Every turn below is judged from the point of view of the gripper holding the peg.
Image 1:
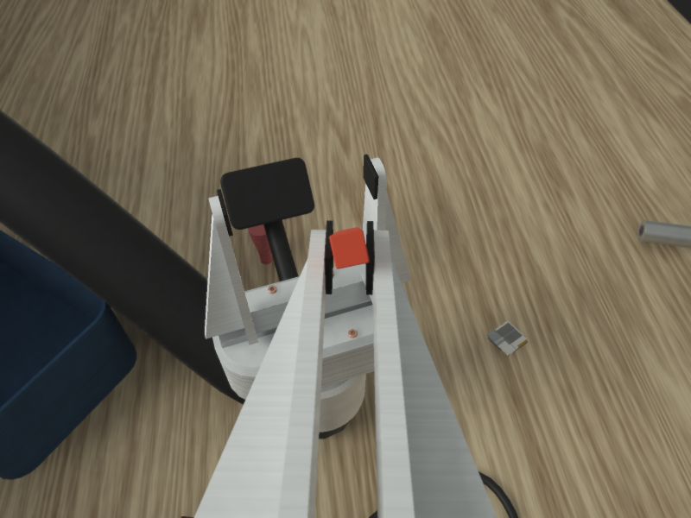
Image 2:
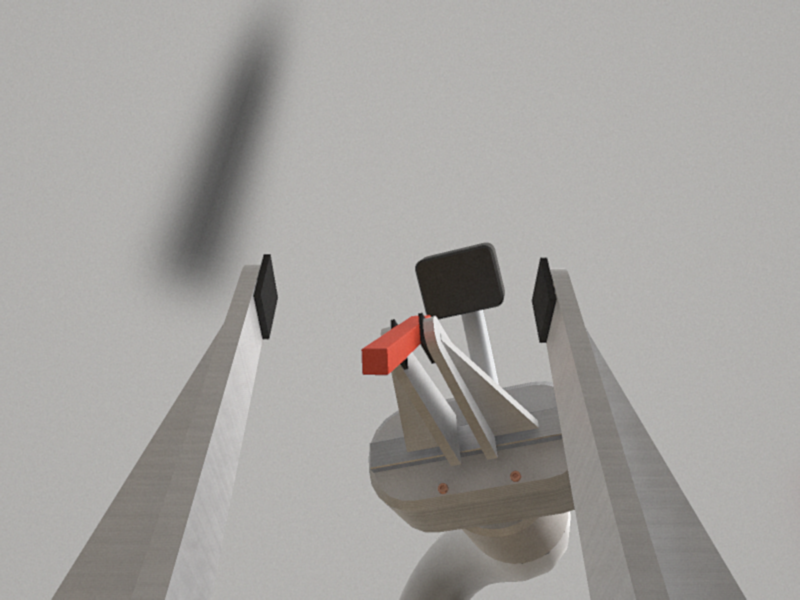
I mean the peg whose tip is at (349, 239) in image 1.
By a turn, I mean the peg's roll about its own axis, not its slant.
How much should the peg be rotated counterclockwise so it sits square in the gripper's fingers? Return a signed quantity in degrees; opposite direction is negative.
-12

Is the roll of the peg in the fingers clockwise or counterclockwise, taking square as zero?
Counterclockwise
